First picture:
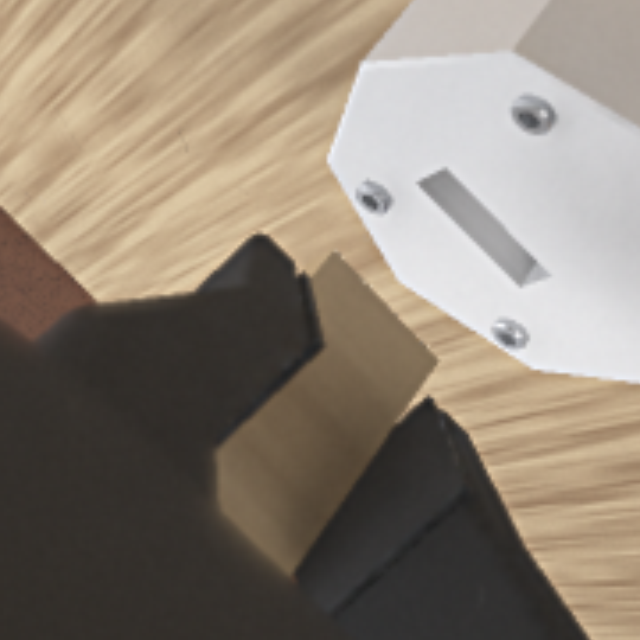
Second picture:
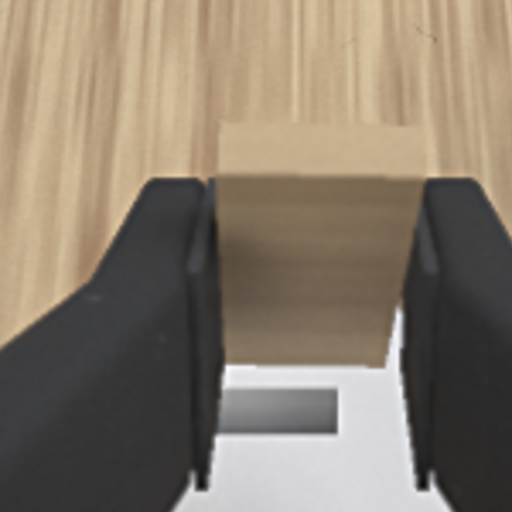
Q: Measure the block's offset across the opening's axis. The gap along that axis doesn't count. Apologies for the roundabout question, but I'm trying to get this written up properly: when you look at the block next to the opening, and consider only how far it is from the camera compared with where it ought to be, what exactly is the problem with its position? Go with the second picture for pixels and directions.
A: It's too close to the camera
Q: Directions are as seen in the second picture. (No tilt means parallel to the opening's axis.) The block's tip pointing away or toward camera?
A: away
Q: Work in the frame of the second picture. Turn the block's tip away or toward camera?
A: toward
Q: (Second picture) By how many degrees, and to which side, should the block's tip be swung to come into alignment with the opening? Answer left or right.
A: 2 degrees, right
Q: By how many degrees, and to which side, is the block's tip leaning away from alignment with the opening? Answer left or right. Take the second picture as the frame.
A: 2 degrees, left
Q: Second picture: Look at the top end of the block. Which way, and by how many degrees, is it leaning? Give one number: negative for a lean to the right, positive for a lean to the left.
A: -2°
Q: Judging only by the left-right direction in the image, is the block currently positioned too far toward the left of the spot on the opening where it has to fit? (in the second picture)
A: No
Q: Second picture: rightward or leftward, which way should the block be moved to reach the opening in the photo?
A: leftward
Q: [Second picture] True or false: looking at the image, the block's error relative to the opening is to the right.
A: True
